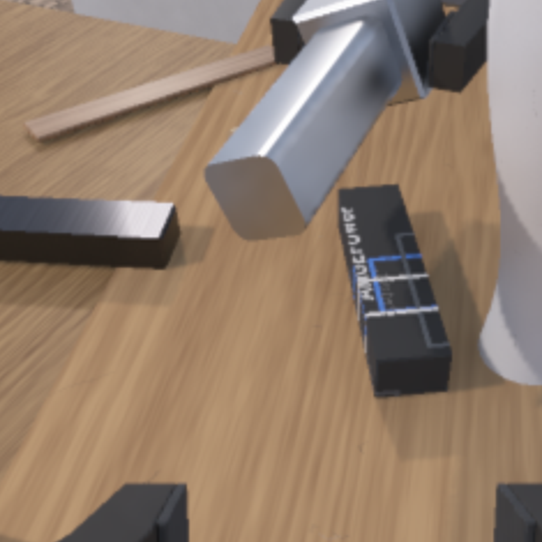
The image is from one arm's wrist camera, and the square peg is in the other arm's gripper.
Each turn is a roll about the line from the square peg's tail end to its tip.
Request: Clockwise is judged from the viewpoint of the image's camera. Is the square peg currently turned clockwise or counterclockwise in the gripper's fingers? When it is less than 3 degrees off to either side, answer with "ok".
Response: counterclockwise

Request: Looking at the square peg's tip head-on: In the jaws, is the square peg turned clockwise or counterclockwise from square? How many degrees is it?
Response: 21.6 degrees counterclockwise

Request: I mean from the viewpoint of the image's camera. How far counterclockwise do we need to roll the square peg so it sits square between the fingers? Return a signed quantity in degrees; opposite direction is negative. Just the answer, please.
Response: -21.6
